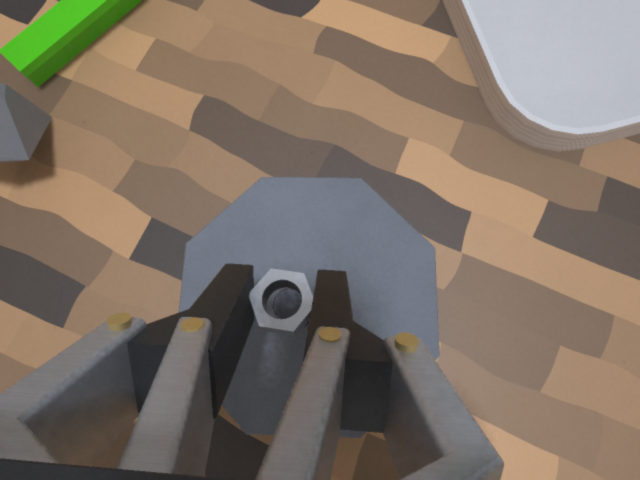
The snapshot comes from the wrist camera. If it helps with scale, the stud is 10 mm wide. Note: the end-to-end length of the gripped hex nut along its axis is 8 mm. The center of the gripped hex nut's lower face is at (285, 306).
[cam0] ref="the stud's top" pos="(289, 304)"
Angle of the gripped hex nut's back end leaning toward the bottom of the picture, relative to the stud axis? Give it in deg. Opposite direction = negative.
-6.5

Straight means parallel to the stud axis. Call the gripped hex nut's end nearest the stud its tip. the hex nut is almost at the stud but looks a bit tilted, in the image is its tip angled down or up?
its tip is angled down.

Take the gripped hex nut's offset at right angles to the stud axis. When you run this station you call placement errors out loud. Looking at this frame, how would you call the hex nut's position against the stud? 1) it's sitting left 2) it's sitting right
1

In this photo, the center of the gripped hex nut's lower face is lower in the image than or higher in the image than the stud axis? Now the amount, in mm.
0.5 mm lower

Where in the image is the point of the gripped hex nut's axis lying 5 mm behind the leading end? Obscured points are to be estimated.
(283, 302)

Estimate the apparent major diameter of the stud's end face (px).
34

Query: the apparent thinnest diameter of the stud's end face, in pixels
33

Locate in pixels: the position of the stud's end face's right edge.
(305, 304)

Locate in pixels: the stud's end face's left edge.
(272, 304)

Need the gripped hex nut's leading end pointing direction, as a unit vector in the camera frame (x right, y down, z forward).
[0.03, 0.36, 0.93]

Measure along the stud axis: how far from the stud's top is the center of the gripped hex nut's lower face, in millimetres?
Unclear when looking along the axis: about 0 to 5 mm. A look from the side would help.

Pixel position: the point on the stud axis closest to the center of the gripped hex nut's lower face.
(288, 304)

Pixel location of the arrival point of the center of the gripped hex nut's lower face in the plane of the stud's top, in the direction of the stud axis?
(285, 306)
